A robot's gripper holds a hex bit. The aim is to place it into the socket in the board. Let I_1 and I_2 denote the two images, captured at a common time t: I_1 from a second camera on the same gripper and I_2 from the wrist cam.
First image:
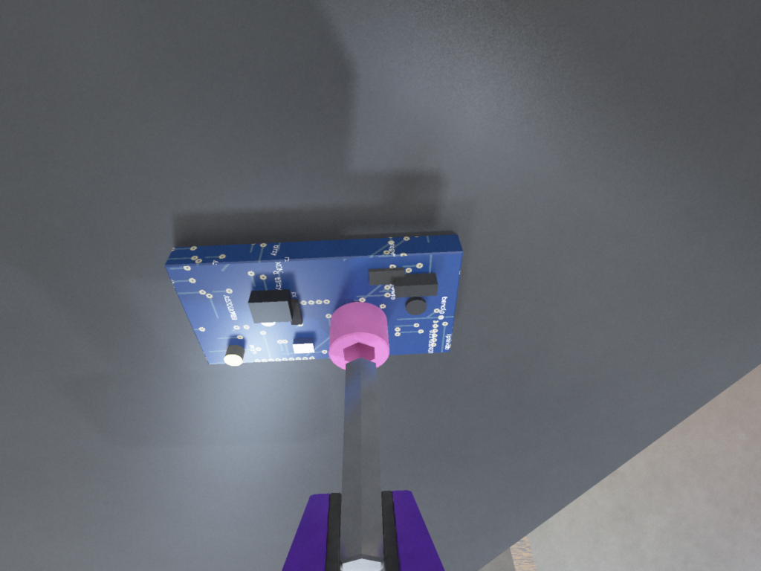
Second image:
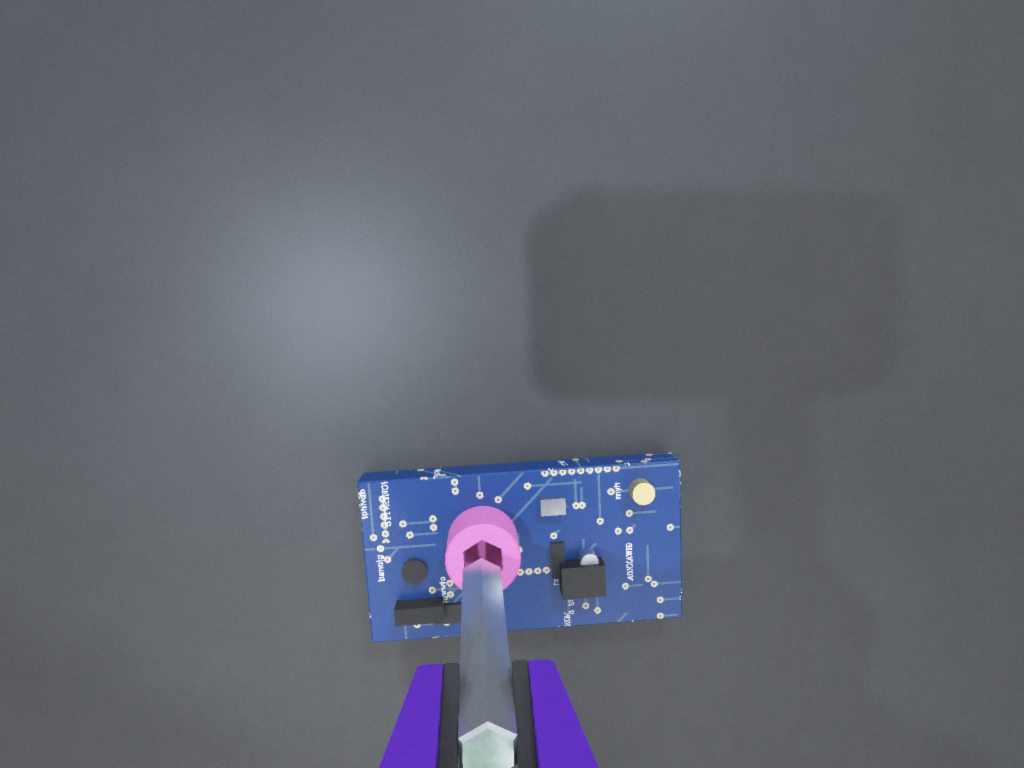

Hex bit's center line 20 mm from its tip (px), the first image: x=361, y=438
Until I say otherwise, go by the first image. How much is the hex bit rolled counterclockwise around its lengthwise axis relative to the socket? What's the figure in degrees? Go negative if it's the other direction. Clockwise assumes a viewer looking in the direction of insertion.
-2
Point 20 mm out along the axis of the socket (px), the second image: x=484, y=609
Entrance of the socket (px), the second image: x=483, y=560
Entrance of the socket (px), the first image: x=359, y=353
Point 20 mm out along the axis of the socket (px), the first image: x=360, y=421
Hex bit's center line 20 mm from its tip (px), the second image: x=483, y=636
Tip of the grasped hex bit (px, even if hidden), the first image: x=361, y=367
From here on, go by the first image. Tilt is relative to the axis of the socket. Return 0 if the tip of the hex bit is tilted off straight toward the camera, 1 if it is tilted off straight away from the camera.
1
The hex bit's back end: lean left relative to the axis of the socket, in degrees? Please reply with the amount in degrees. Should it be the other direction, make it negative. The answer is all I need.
1
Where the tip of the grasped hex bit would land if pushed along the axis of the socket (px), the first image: x=360, y=351
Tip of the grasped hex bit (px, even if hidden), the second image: x=481, y=576
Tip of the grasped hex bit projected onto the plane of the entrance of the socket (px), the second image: x=481, y=565
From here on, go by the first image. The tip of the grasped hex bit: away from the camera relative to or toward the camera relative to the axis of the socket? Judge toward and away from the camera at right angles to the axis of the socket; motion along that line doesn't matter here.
Toward
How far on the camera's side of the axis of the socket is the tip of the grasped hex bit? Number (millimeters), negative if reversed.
1.0
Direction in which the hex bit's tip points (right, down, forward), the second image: [-0.07, -0.18, 0.98]
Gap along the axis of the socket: 5.2 mm
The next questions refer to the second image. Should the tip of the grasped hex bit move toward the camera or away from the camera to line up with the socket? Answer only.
Toward
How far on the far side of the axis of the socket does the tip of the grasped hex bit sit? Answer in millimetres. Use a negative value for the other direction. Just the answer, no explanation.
1.0
